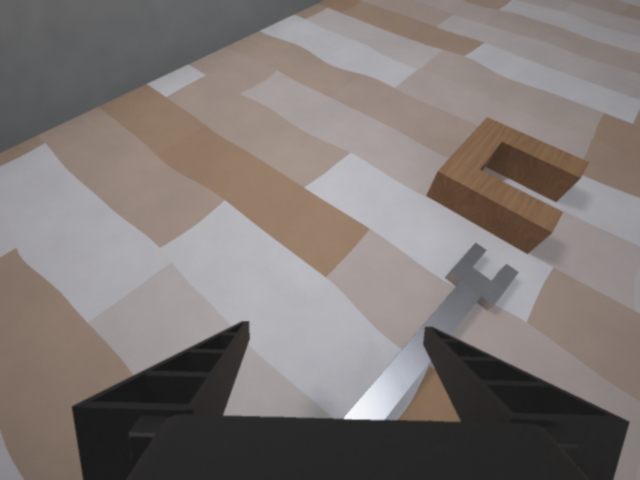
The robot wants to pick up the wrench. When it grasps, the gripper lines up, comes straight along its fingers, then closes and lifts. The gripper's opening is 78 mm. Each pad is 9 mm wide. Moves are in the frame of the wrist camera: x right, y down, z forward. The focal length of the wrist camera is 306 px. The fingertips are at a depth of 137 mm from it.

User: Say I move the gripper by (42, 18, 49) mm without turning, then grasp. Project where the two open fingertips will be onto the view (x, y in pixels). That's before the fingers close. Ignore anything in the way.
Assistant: (337, 336) and (465, 339)

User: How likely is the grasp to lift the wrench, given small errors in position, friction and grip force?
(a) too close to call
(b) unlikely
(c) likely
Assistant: b

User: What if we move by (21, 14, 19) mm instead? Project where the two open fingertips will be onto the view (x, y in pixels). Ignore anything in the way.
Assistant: (299, 346) and (452, 350)

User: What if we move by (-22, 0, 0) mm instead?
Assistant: (201, 330) and (375, 335)

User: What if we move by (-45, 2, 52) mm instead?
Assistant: (195, 308) and (322, 312)

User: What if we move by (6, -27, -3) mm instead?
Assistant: (261, 271) and (439, 276)

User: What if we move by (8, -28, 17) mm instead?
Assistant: (273, 265) and (428, 270)

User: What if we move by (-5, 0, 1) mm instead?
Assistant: (238, 329) and (411, 334)

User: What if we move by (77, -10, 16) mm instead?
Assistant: (411, 300) and (566, 304)

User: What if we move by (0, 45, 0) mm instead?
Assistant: (249, 431) and (423, 435)
